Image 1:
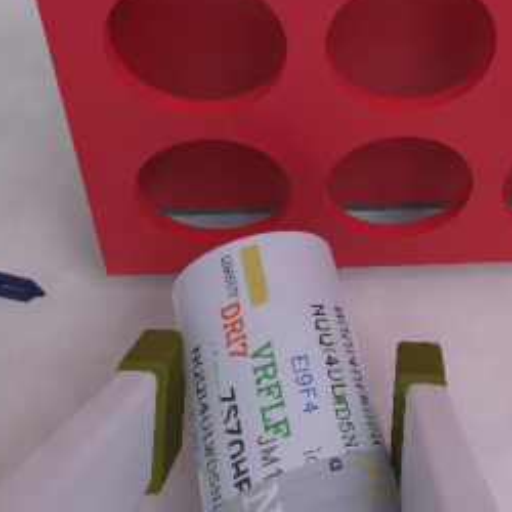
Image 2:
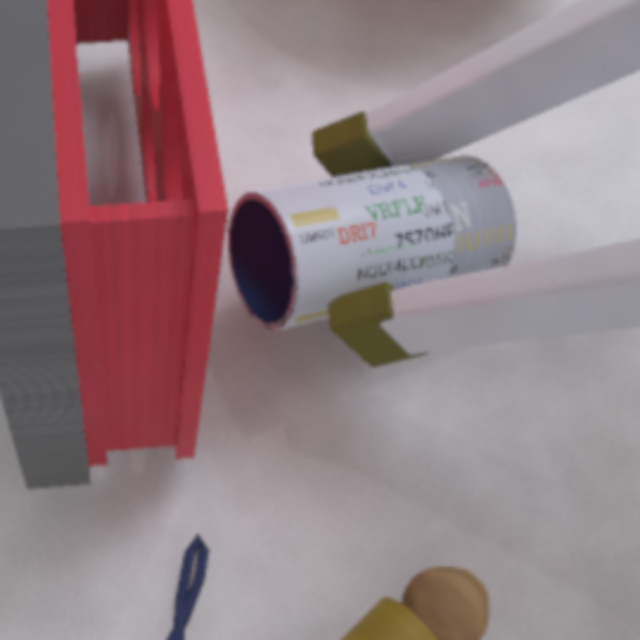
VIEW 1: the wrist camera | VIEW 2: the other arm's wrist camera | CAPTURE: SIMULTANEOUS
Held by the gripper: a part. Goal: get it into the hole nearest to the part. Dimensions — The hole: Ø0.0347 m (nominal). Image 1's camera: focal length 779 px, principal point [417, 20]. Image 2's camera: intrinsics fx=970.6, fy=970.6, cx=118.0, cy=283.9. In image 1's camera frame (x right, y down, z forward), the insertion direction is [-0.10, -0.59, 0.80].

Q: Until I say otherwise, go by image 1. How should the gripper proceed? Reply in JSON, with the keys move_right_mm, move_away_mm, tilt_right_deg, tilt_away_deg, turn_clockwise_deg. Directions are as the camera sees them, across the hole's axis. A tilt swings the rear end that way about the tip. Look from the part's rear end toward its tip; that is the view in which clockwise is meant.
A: {"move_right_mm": -10.2, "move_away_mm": -1.9, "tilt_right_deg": -16, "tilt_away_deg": -10, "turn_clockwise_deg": 0}
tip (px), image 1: [253, 271]
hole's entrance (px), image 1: [214, 194]
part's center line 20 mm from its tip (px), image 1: [273, 365]
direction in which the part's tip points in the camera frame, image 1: [-0.33, -0.72, 0.61]
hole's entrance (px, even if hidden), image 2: [186, 297]
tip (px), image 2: [259, 261]
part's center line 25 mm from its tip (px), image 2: [350, 243]
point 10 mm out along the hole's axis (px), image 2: [230, 293]
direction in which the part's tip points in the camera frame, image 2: [-0.93, 0.18, -0.33]
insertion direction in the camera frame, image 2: [-1.00, 0.08, -0.03]
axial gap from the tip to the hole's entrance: 18 mm
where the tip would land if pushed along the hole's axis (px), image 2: [180, 267]
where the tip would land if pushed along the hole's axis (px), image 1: [259, 203]
